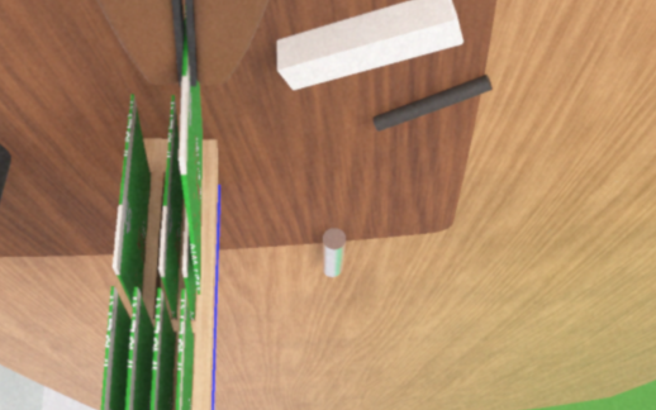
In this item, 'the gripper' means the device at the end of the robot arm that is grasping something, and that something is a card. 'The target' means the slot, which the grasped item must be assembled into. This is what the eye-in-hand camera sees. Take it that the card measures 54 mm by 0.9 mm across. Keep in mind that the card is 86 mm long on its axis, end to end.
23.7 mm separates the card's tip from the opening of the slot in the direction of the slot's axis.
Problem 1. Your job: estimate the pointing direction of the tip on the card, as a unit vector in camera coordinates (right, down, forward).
[0.01, 0.53, 0.85]
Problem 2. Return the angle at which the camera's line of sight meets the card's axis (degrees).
24 degrees
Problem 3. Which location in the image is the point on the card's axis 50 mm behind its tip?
(193, 131)
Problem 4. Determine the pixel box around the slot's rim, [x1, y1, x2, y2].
[153, 173, 168, 316]
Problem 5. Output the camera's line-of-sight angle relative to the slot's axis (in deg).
22 degrees
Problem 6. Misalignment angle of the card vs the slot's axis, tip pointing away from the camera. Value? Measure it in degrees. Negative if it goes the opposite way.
0
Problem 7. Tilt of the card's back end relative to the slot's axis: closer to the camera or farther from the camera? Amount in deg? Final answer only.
0 degrees
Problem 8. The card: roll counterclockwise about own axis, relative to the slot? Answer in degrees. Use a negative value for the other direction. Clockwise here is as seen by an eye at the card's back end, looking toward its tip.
1
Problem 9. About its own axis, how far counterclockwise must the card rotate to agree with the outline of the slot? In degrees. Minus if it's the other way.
-1
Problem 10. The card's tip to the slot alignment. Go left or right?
Left
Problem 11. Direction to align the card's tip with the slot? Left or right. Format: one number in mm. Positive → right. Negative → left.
-14
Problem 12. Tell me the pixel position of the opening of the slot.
(160, 242)
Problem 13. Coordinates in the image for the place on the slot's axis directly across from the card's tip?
(154, 215)
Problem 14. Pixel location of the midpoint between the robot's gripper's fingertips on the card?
(188, 71)
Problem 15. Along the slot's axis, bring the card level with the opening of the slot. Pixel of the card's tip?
(202, 239)
